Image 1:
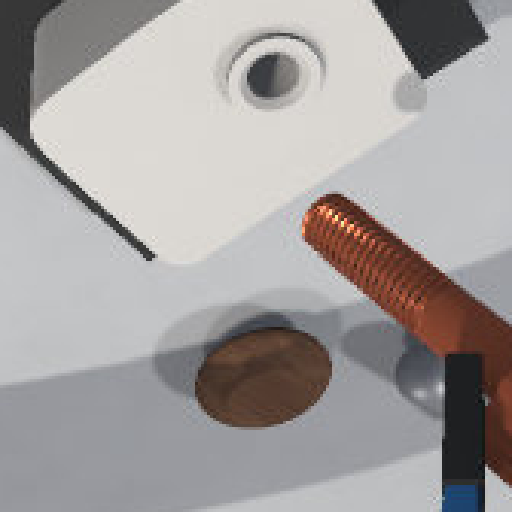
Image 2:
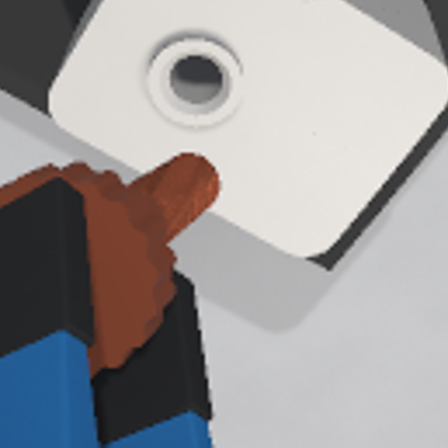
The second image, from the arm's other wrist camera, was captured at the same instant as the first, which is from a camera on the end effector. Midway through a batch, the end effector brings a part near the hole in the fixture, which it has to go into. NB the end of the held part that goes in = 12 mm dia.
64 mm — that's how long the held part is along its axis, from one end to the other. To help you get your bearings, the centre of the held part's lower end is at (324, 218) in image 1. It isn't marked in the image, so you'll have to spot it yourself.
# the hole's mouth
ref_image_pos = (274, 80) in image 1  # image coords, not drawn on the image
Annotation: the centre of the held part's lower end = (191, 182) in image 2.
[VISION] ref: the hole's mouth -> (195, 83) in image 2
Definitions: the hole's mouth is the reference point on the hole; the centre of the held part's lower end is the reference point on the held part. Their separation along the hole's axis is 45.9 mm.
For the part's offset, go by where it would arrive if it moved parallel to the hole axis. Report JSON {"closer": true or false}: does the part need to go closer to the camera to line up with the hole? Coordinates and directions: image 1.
{"closer": true}
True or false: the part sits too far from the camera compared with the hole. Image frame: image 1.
True
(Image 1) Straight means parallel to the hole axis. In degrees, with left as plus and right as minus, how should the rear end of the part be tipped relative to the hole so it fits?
+22°
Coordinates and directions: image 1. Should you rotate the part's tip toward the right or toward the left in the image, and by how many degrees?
Toward the right, 22°
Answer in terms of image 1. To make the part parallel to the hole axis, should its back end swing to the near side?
yes
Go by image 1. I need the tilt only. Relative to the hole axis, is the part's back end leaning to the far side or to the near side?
far side
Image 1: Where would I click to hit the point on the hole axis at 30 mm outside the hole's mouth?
(303, 157)
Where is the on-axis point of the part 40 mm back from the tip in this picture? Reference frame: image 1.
(469, 336)
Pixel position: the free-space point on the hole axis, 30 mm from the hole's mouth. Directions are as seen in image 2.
(184, 148)
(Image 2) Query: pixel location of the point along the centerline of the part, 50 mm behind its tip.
(94, 251)
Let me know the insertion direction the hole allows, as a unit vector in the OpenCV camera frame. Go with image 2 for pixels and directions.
[0.17, -0.46, 0.87]
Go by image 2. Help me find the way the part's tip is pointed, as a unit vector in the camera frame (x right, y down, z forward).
[0.38, -0.14, 0.91]
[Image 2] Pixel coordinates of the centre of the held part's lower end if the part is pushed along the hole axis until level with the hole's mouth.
(206, 77)
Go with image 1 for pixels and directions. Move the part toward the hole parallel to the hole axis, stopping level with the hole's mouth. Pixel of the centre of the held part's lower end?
(276, 91)
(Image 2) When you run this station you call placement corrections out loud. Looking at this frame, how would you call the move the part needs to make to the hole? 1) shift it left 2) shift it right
1
